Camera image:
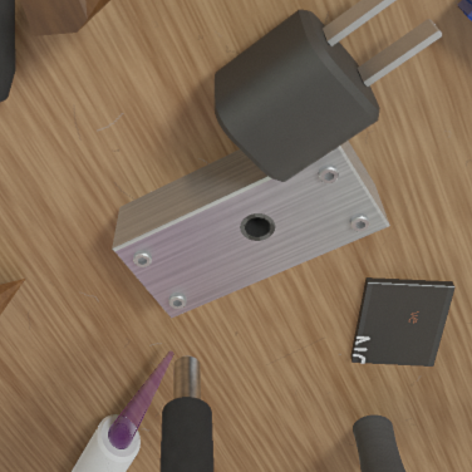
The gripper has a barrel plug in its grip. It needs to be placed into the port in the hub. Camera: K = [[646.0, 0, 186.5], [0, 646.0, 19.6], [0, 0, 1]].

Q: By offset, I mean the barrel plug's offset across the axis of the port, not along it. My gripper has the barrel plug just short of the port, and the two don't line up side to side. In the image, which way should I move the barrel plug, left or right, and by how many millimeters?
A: Right, 16 mm
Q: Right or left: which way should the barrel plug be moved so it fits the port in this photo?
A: right
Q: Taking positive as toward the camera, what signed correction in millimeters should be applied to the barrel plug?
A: +10 mm
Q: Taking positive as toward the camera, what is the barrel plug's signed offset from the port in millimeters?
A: -10 mm
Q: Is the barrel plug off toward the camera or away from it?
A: away
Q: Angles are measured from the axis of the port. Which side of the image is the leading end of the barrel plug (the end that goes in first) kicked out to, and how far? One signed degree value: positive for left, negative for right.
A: 2°
